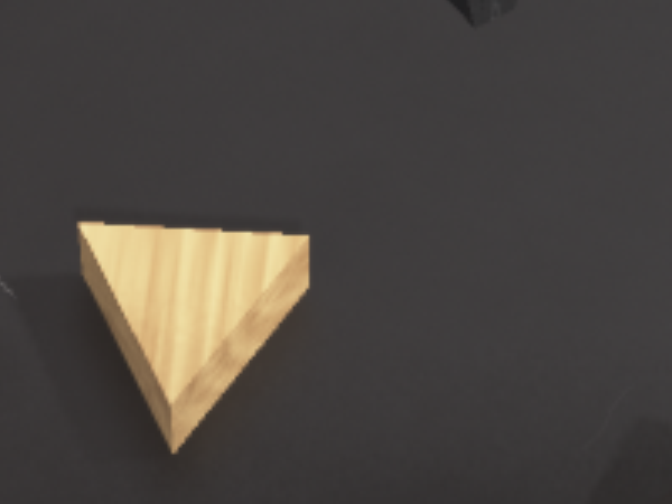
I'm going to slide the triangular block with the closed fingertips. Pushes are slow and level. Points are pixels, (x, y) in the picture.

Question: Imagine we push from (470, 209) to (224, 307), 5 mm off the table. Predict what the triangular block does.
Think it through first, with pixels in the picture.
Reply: In the picture, it goes mostly left.
The center of mass is at (187, 311). Projected to the push's height, it's at (187, 322).
The push's line passes through the center of mass.
Pushing left, through the center of mass, slides it with almost no turn.
Answer: It slides along with almost no turn.
